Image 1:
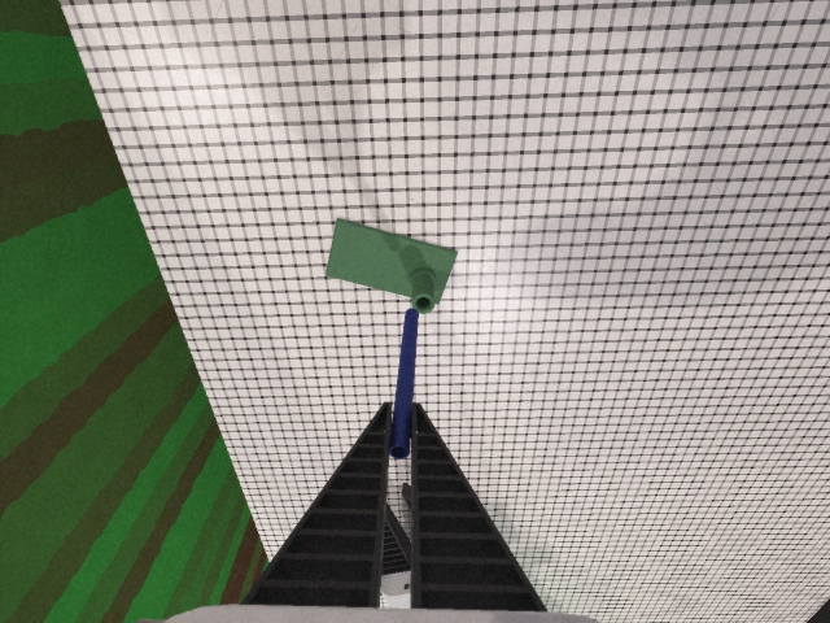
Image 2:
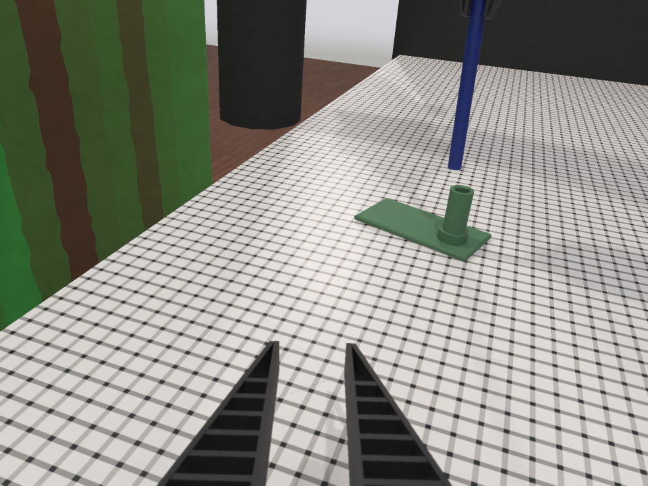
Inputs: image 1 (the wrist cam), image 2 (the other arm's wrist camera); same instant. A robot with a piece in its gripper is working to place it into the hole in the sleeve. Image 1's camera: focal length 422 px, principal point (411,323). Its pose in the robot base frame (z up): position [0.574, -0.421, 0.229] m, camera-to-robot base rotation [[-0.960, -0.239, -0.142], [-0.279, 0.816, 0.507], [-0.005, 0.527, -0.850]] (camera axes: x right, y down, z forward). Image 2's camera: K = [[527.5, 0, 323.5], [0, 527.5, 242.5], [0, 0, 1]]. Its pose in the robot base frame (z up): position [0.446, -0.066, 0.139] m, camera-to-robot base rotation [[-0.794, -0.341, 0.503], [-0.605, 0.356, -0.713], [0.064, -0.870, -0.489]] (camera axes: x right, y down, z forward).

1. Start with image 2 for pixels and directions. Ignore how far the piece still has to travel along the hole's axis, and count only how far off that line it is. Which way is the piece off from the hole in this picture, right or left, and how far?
Left, 6.1 mm
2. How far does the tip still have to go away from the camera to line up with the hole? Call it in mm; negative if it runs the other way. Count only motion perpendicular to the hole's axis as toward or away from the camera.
-0.6
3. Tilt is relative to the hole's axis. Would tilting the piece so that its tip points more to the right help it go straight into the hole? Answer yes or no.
no
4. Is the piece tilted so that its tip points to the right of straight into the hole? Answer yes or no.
yes
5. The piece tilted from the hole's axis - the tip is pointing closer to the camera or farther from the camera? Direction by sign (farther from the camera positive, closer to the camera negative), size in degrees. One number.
-1
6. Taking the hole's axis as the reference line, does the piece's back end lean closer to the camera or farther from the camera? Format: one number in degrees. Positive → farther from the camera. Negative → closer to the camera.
1
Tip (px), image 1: (411,314)
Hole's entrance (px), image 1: (423,304)
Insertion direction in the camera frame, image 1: [0.01, -0.53, 0.85]
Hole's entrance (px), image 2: (462,189)
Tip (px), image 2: (454,168)
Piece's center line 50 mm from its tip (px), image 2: (469,67)
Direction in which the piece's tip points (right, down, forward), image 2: [-0.03, 0.89, 0.46]
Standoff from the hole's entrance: 10.8 mm
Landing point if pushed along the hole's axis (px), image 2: (450,187)
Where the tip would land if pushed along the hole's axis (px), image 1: (412,303)
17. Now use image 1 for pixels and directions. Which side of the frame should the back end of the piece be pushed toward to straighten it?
Right
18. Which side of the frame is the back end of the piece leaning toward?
Left
